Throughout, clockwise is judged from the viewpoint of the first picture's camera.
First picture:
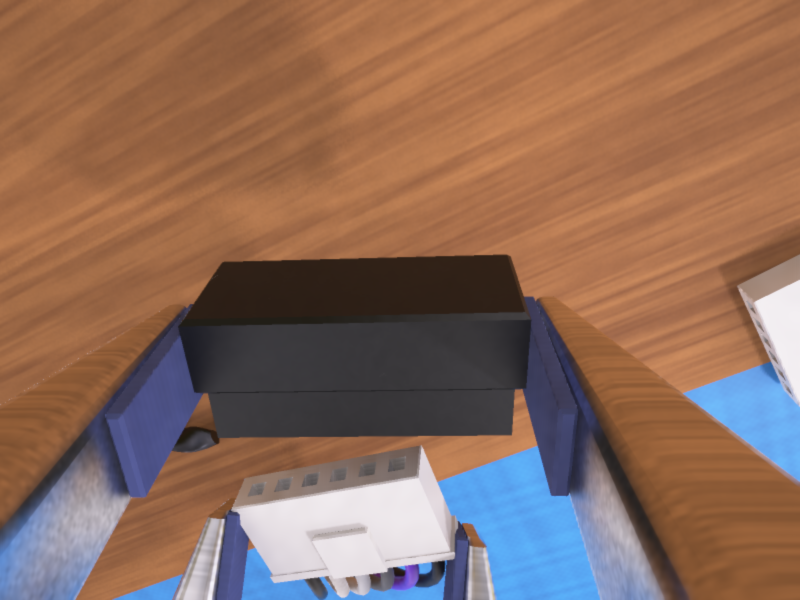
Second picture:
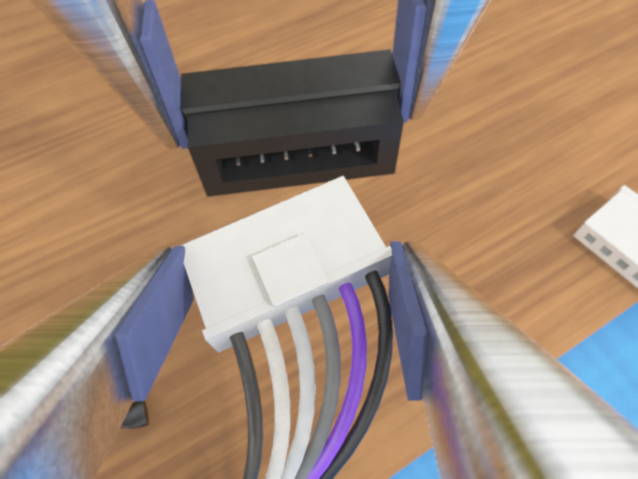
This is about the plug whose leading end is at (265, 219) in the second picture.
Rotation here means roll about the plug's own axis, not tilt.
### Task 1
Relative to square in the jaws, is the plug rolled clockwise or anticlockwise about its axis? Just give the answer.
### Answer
Clockwise
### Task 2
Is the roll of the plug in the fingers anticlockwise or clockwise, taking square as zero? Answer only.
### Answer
Clockwise
